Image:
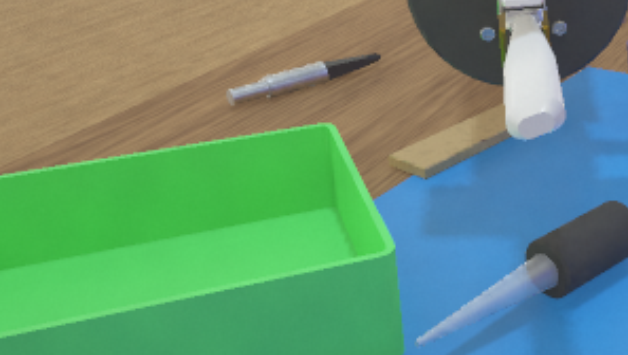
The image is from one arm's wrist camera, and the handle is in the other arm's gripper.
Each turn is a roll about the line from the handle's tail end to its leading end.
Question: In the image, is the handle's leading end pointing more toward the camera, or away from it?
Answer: Toward
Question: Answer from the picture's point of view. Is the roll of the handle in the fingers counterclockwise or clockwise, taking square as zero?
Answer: Counterclockwise
